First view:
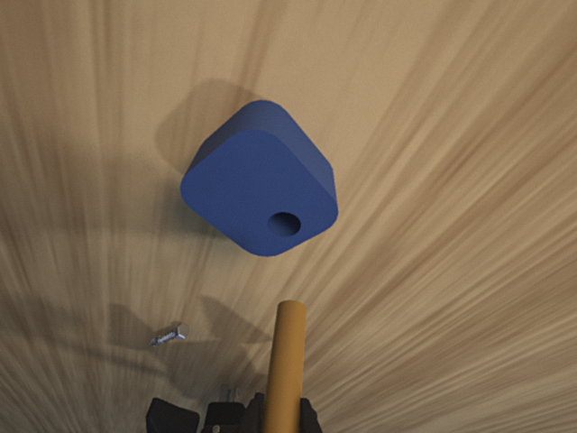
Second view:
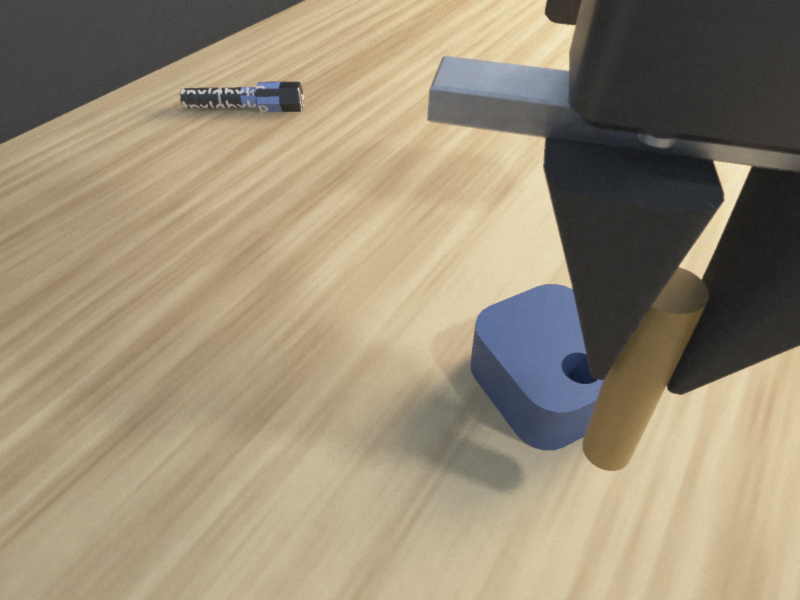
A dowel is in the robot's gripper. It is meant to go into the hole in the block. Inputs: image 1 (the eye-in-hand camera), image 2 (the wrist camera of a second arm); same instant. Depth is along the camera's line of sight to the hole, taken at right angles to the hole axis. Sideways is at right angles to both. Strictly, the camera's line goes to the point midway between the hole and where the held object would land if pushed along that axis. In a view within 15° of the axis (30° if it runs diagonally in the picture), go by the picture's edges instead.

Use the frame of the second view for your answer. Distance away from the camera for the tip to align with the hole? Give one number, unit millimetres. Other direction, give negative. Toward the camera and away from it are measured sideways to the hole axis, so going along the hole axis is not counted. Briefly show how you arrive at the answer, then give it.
The second view: tip at (606, 448), hole at (581, 367)
The first view: tip at (291, 308), hole at (284, 224)
Let g be the gap along the axis, d the offset away from the second view's camera, and s the offset to the right in the second view
s ≈ 15.0 mm
In the second view it looks -18.0 mm out along the axis: 0.64 g + 0.77 d - 0.05 s = -18.0
In the first view it looks 35.1 mm out along the axis: 0.68 g - 0.71 d + 0.18 s = 35.1
Solving: g = 13.0 mm, d = -33.2 mm
Final answer: 33.2
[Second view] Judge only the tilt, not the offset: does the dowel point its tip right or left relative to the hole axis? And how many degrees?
2° right
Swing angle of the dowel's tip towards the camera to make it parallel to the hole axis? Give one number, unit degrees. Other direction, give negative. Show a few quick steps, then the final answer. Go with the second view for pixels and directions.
Tip at (606, 448)
50 mm back along its center line: (654, 330)
If it were straight, that would be at (668, 325)
The difference has a component of 8.5 px towards the camera
At about 3.45 px/mm, that's 8.5 / 3.45 = 2.5 mm
Its rear end leans asin(2.5 / 50) = 3° that way, so its tip points away from the camera
Final answer: 3
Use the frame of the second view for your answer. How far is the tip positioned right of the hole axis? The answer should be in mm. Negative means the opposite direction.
15.0
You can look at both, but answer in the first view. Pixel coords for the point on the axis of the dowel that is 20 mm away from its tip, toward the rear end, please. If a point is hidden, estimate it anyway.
(287, 355)
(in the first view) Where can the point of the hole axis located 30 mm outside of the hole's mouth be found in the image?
(278, 292)
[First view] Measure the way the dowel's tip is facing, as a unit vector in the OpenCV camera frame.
[0.10, -0.68, 0.72]
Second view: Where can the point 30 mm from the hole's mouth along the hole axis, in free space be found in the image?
(604, 305)
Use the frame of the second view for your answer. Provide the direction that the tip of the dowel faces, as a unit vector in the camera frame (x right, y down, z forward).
[0.08, 0.67, 0.74]
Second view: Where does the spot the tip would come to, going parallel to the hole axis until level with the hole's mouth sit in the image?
(595, 471)
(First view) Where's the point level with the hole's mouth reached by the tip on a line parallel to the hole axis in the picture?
(292, 283)
